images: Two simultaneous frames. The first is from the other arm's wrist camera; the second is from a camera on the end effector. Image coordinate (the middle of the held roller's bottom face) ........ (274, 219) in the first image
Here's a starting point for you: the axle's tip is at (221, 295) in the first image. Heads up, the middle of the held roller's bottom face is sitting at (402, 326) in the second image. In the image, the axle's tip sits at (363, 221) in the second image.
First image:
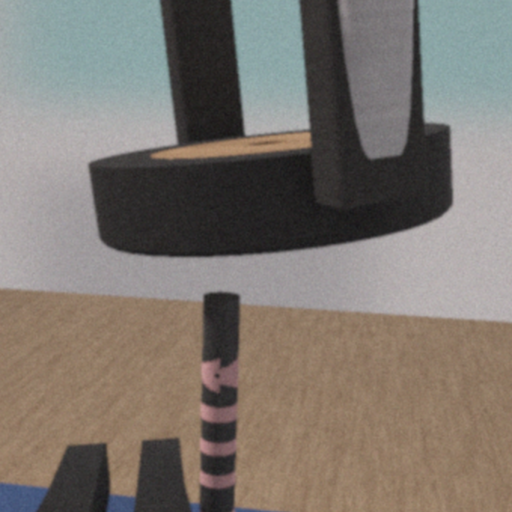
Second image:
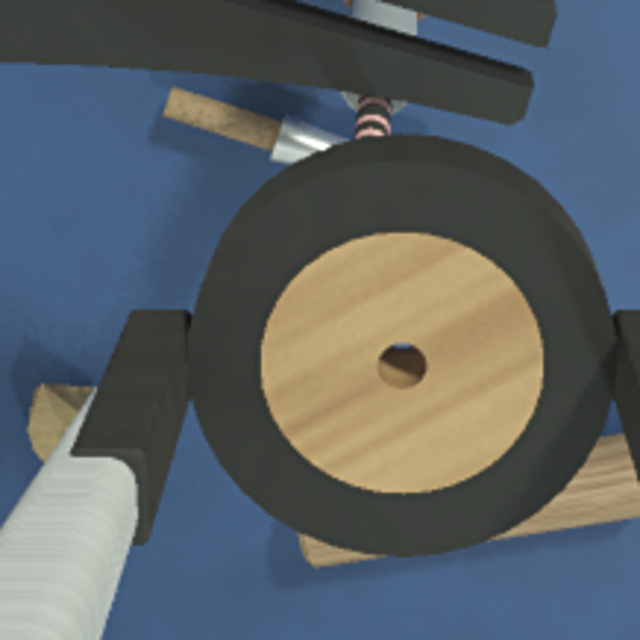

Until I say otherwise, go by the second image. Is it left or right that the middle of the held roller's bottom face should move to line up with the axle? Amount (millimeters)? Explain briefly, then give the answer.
Leading end at (402, 326), axle at (363, 221)
Gap along the axis ≈ 10.2 mm
Pushed straight on, it lands at (403, 286)
Its miss has a component of 45.0 px right
Scale that way ≈ 7.33 px/mm
Offset = 45.0 / 7.33 = 6.1 mm
So: left, 6.1 mm
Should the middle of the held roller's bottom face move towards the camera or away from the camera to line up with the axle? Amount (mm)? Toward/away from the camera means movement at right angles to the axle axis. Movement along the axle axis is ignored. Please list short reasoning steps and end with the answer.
The second image: leading end at (402, 326), axle at (363, 221)
The first image: leading end at (274, 219), axle at (221, 295)
Let g be the gap along the axis, d the offset away from the second image's camera, and s the offset to the right in the second image
s ≈ 6.1 mm
In the second image it looks 13.1 mm out along the axis: 0.47 g + 0.88 d - 0.03 s = 13.1
In the first image it looks 11.8 mm out along the axis: 0.97 g + 0.06 d + 0.22 s = 11.8
Solving: g = 10.2 mm, d = 9.7 mm
So: towards, 9.7 mm
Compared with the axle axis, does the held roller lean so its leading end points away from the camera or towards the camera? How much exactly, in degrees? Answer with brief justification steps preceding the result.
Leading end at (402, 326)
10 mm back along its center line: (402, 360)
If it were straight, that would be at (400, 369)
The difference has a component of 9.2 px towards the camera
At about 6.84 px/mm, that's 9.2 / 6.84 = 1.3 mm
Its rear end leans asin(1.3 / 10) = 7° that way, so its leading end points away from the camera
So: away, 7°
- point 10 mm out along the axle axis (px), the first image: (223, 227)
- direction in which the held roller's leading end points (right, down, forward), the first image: [0.10, 0.96, 0.26]
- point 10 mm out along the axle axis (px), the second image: (359, 257)
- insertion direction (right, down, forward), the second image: [0.02, -0.38, 0.92]
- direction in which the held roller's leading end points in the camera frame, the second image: [0.00, -0.25, 0.97]
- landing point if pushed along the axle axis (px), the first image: (272, 285)
